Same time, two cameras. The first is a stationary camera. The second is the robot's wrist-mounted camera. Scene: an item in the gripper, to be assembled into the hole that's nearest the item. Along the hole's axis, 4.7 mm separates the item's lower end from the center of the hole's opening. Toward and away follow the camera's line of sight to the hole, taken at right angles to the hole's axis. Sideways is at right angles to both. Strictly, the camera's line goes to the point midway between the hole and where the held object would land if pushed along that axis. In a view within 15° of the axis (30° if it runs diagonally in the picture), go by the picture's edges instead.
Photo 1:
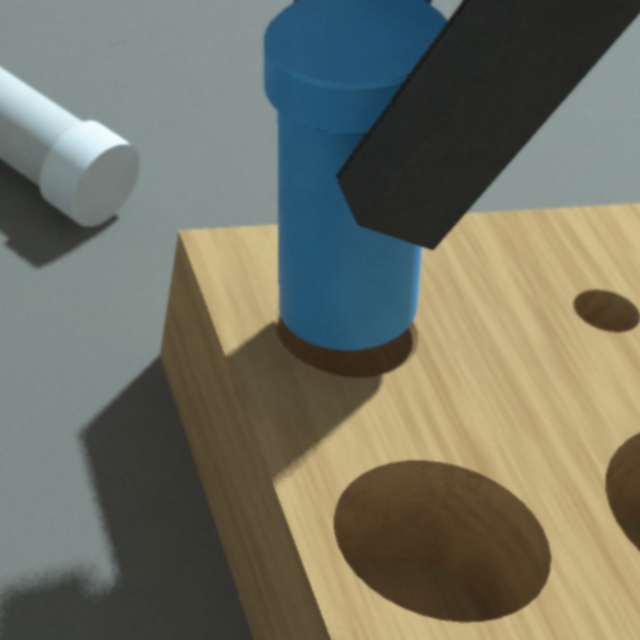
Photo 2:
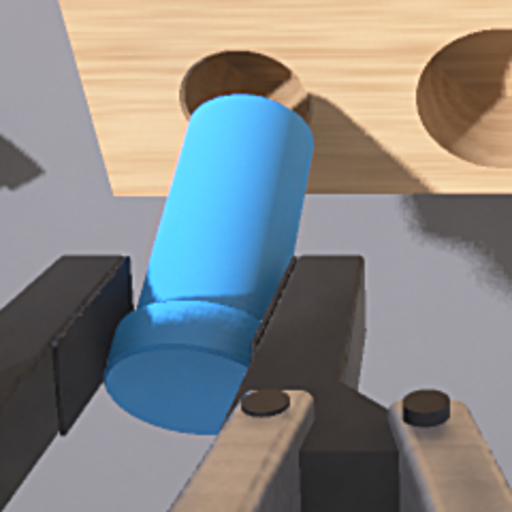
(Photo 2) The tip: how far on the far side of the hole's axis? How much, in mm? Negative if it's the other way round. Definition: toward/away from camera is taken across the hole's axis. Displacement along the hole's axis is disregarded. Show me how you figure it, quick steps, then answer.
Photo 2: tip at [253, 130], hole at [246, 104]
Photo 1: tip at [347, 311], hole at [345, 328]
Let g be the gap along the axis, d the offset away from photo 2's camera, and s the offset to the right in photo 2
s ≈ 2.1 mm
In photo 2 it looks 3.4 mm out along the axis: 0.63 g + 0.77 d - 0.01 s = 3.4
In photo 1 it looks 2.3 mm out along the axis: 0.77 g - 0.06 d - 0.63 s = 2.3
Solving: g = 4.7 mm, d = 0.6 mm
=> 0.6

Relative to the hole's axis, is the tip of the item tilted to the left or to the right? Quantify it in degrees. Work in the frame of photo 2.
left, 3 degrees

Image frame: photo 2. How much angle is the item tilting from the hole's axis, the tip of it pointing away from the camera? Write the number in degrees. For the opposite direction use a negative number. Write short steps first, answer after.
Tip at [253, 130]
30 mm back along its center line: [213, 302]
If it were straight, that would be at [209, 276]
The difference has a component of 26.3 px further from the camera
At about 5.35 px/mm, that's 26.3 / 5.35 = 4.9 mm
Its rear end leans asin(4.9 / 30) = 9° that way, so its tip points nearer to the camera
=> -9
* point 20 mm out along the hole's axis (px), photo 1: [375, 212]
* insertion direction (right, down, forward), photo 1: [-0.05, 0.71, 0.70]
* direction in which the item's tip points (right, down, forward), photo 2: [0.02, -0.71, 0.70]
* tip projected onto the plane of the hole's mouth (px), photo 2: [258, 111]
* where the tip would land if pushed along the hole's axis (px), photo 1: [340, 337]
